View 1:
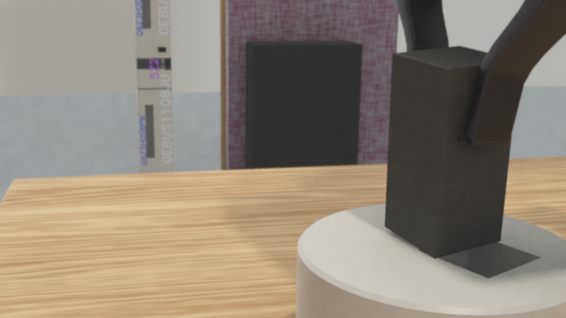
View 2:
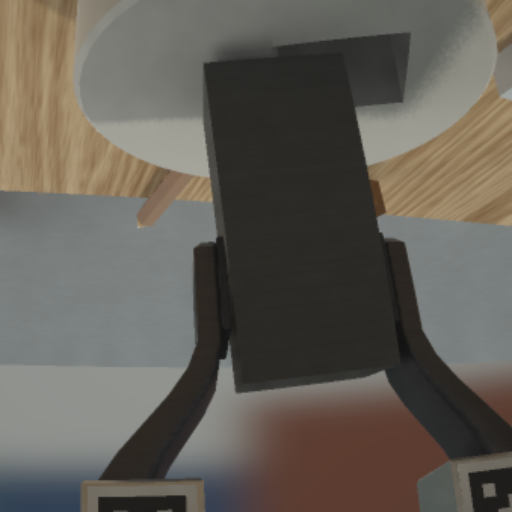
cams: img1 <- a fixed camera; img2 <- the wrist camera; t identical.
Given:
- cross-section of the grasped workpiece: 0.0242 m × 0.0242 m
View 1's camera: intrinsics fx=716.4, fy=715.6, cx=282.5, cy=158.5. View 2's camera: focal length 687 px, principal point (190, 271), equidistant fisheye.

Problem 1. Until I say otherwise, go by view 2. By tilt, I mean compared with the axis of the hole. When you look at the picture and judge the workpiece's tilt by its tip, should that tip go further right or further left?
The tip should go further right.

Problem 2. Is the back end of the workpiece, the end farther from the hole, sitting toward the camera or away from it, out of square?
Away from it

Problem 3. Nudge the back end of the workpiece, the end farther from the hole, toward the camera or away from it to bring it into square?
Toward the camera

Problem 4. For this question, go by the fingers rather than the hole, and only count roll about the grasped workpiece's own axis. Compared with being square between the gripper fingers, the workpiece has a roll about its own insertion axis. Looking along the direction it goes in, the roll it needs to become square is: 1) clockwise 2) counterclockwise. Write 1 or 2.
1

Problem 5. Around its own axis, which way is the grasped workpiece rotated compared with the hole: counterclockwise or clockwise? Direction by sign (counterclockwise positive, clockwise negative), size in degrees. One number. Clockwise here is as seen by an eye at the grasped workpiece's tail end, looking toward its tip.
-11

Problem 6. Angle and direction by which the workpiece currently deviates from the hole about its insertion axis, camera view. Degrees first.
11° clockwise

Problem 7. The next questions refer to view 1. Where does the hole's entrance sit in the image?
(479, 253)

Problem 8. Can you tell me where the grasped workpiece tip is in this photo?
(441, 233)

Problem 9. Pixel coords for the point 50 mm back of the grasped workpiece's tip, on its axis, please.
(453, 69)

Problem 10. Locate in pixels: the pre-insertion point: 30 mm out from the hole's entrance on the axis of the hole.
(488, 151)

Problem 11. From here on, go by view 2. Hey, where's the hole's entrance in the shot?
(343, 76)

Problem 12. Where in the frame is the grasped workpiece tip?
(267, 90)

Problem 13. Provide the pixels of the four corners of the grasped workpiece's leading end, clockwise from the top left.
(203, 62), (342, 52), (320, 114), (203, 124)

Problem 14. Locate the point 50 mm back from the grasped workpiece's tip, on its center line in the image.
(308, 359)

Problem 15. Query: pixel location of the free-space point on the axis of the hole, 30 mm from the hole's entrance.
(365, 225)

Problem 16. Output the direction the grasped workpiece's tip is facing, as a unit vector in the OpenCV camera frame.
[-0.10, -0.97, 0.24]

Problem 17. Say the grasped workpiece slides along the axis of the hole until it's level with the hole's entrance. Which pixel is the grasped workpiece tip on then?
(267, 83)

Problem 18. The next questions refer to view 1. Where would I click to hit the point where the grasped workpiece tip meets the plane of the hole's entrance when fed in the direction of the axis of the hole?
(440, 238)
